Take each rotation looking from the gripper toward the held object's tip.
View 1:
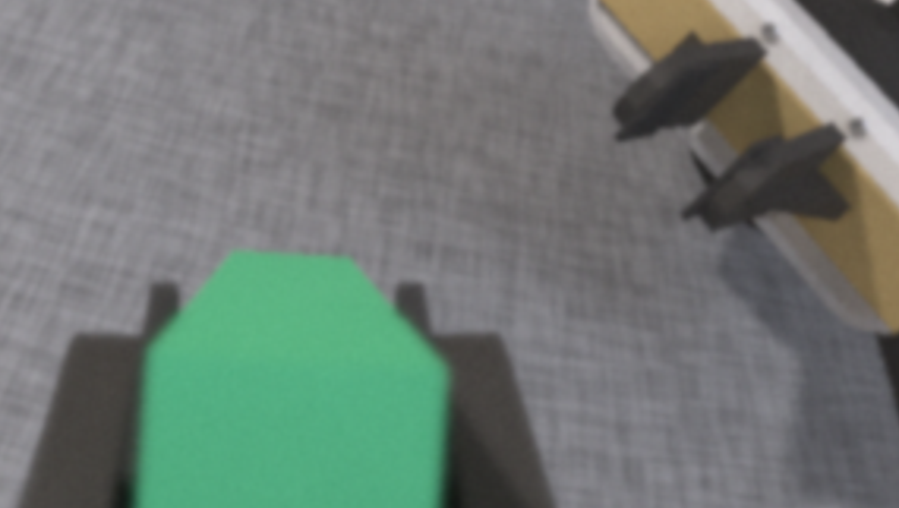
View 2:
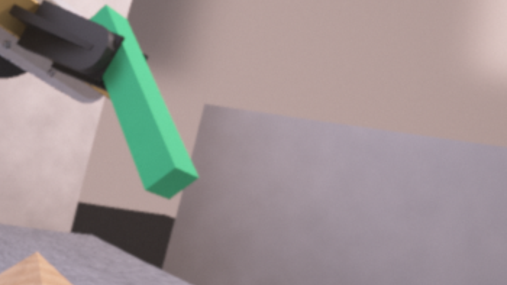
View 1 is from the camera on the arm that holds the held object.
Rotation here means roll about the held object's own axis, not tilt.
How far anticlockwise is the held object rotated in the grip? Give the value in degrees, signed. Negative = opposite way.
-4

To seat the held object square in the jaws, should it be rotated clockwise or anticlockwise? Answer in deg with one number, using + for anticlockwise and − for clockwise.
+4
